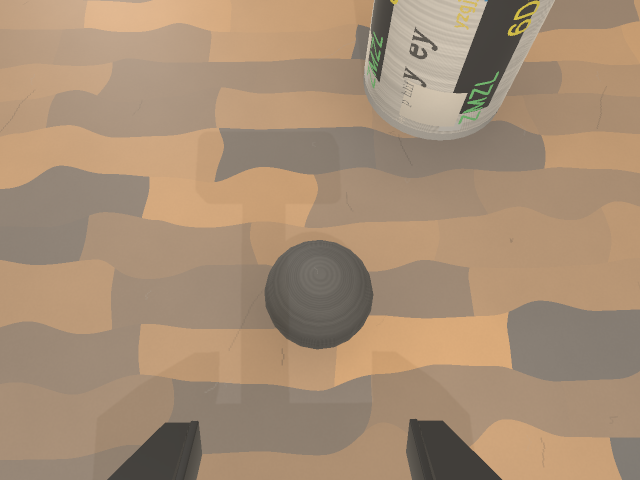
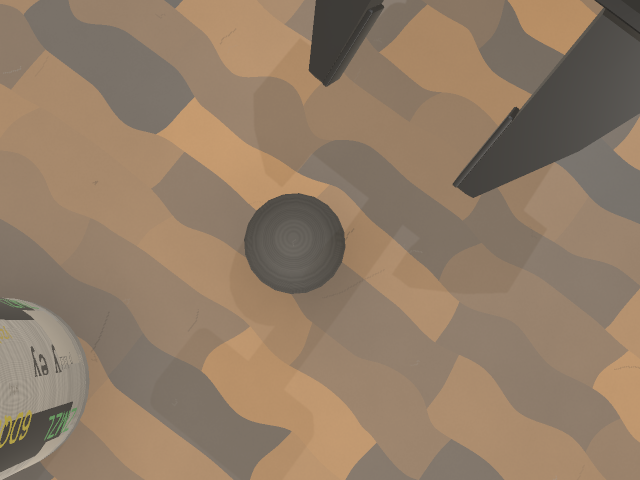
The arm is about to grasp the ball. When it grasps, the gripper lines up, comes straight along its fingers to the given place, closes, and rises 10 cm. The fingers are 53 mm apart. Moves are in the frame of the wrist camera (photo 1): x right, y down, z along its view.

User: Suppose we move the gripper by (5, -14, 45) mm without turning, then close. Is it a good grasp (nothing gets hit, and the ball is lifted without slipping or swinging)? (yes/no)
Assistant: no

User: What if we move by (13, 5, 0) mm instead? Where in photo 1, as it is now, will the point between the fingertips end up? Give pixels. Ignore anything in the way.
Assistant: (357, 454)

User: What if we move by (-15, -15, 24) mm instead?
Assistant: (259, 357)
